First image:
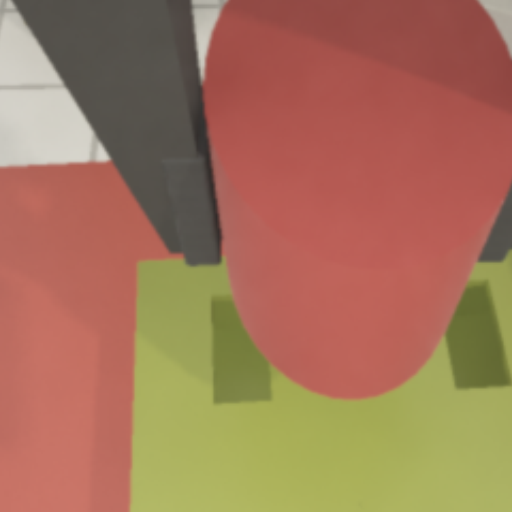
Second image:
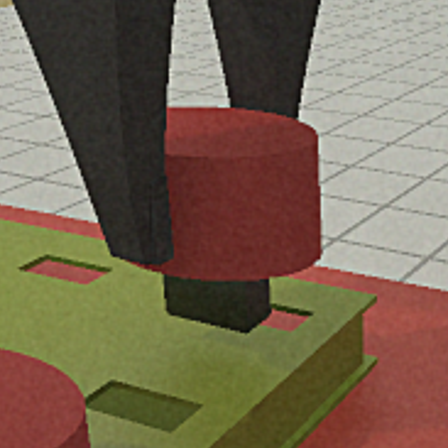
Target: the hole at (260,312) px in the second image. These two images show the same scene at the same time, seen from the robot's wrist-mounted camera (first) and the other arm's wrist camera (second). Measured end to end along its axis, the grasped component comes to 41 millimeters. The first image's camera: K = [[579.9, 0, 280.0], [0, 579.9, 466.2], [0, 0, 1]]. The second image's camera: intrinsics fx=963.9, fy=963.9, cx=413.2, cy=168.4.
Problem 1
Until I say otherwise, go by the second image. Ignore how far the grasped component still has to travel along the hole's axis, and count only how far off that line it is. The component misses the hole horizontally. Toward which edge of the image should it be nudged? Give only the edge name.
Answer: right
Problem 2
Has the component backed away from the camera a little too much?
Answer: No
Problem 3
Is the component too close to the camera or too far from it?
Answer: Too close
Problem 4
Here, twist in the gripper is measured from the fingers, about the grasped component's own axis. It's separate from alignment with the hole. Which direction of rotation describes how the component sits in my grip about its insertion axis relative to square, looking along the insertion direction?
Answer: Counterclockwise
